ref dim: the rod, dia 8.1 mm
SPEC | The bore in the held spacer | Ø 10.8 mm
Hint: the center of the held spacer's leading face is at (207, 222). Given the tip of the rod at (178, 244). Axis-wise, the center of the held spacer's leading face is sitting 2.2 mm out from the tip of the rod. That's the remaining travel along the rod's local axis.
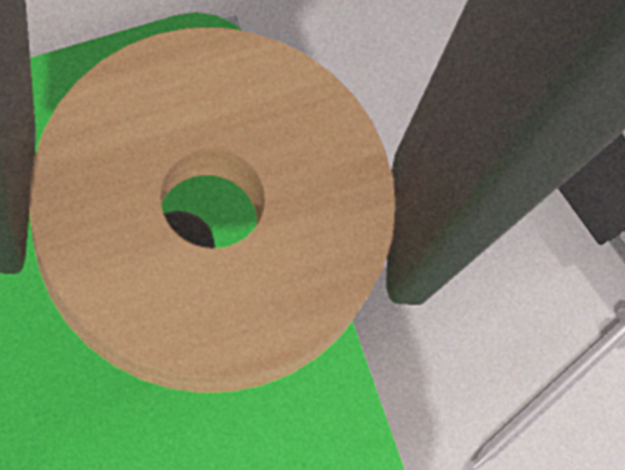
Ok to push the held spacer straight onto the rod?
Not yet. Shift the held spacer 3 mm left and 2 mm toward the camera. Then push it straight on.
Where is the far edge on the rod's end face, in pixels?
(181, 213)
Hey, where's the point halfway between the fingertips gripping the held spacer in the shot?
(209, 216)
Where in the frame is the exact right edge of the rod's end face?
(210, 247)
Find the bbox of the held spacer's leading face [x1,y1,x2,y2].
[33, 59, 381, 392]
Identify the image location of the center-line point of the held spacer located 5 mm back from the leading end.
(210, 206)
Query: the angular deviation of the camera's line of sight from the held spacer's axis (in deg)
20°
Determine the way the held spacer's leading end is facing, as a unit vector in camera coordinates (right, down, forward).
[-0.02, 0.18, 0.98]
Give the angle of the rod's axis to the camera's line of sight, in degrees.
19°
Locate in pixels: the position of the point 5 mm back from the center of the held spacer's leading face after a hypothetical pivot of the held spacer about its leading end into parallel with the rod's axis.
(209, 205)
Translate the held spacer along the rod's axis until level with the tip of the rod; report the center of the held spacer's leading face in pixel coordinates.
(206, 229)
